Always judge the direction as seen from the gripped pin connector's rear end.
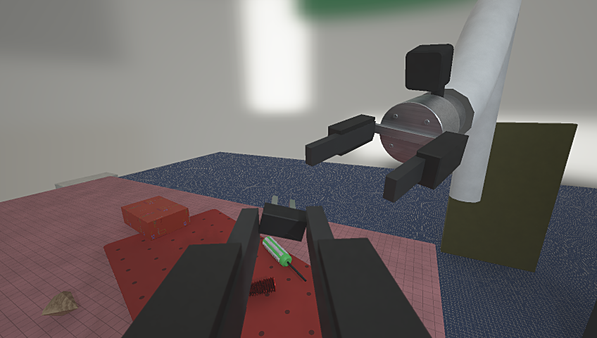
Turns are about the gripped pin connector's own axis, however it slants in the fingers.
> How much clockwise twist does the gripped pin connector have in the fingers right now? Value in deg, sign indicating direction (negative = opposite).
+15.9

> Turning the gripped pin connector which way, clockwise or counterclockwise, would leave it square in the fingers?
Counterclockwise
